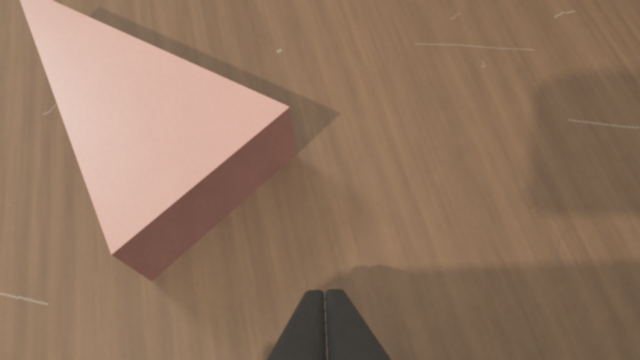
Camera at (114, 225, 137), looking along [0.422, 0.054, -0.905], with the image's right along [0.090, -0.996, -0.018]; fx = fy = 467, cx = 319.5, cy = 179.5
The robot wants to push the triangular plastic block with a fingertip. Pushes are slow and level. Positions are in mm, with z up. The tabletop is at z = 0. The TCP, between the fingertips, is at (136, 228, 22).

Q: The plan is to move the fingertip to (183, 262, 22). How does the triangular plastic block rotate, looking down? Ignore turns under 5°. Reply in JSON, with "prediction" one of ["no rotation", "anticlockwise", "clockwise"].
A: {"prediction": "anticlockwise"}

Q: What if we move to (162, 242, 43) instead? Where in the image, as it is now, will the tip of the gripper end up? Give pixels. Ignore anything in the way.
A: (271, 157)

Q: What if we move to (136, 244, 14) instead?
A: (264, 298)

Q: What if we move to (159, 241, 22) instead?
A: (283, 204)
